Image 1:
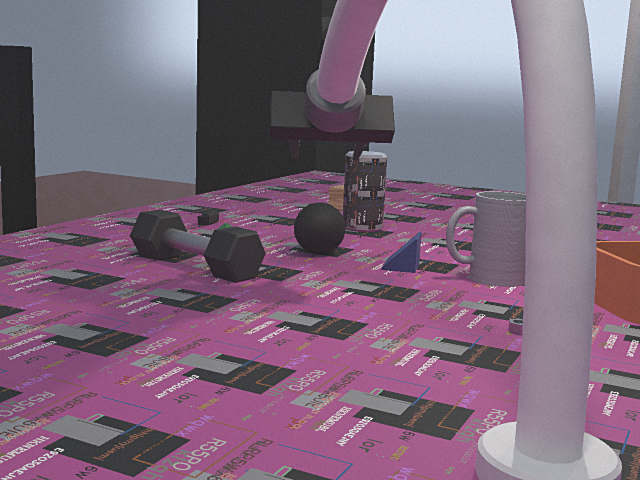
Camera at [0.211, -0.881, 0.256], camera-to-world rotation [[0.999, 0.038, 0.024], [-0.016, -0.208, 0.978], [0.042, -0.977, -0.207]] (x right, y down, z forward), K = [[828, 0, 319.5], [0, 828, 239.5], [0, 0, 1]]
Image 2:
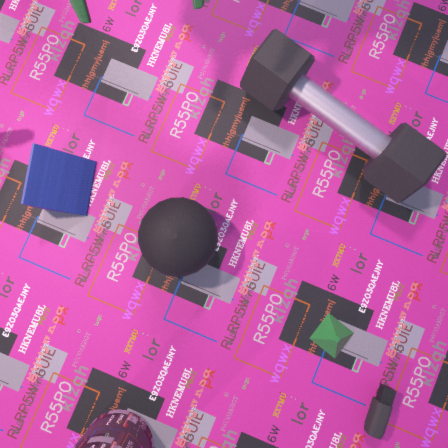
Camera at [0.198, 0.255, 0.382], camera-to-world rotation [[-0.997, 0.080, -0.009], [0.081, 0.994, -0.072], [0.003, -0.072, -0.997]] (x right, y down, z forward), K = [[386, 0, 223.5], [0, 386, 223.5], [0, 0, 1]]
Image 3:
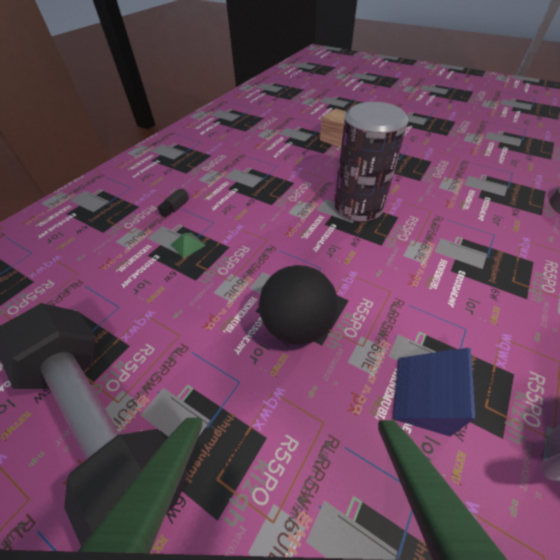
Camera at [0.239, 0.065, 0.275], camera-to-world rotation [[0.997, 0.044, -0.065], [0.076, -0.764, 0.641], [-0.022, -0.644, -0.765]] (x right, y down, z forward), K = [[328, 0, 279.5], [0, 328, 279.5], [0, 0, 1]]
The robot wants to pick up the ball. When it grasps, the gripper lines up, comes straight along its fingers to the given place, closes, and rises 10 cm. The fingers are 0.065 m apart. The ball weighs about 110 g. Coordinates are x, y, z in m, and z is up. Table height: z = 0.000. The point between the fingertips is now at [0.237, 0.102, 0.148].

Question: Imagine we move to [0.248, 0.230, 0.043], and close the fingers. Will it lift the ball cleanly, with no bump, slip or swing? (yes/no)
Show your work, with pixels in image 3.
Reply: Open fingertips: [273, 308] and [348, 308]
Their height above the table: 0.043 m
Way in: a finger hits the ball at [271, 311].
Answer: no
